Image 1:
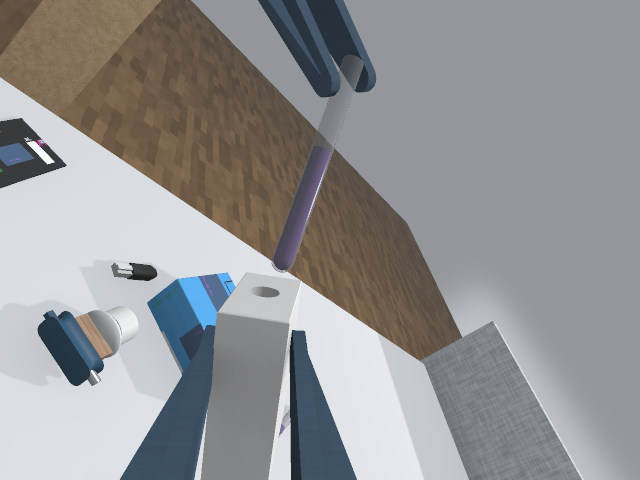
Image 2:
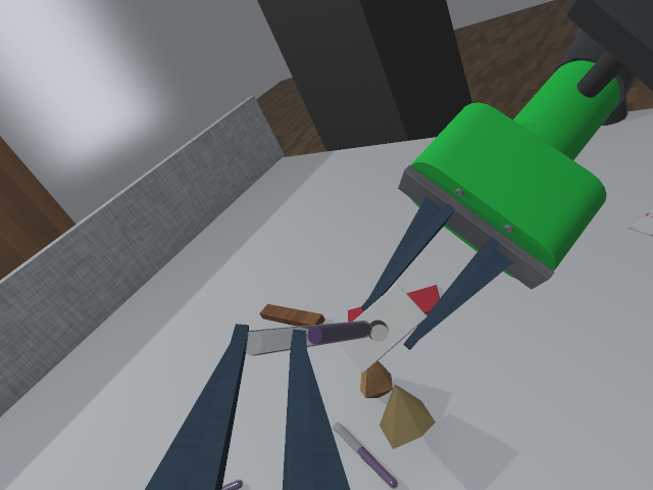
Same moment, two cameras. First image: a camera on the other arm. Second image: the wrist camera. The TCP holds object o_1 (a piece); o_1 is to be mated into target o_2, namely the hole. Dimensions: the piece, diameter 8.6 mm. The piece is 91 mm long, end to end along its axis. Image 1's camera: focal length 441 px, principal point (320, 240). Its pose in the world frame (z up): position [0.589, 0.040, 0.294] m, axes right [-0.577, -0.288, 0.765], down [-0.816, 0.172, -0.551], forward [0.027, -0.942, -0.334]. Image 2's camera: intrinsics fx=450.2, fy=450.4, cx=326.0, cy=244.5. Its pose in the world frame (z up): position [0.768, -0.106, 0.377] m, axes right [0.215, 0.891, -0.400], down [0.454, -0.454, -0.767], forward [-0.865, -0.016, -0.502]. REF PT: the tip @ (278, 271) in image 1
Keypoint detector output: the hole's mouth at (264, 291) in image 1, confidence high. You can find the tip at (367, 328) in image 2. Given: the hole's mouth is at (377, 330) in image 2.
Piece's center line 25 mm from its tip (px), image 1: (300, 210)
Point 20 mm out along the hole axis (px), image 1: (271, 240)
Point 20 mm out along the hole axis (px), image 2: (376, 328)
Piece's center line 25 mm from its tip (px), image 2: (344, 331)
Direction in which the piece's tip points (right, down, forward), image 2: [0.51, 0.10, 0.85]
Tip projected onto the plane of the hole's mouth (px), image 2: (368, 329)
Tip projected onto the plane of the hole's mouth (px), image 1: (276, 290)
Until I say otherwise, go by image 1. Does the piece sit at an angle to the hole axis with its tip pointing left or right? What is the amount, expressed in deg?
13° left
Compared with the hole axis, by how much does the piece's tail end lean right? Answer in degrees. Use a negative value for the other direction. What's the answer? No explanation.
+13
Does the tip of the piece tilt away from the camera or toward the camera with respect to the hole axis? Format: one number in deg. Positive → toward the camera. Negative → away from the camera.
+20
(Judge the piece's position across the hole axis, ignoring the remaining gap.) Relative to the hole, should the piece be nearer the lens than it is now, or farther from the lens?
Nearer
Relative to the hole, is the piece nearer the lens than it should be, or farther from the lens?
Farther
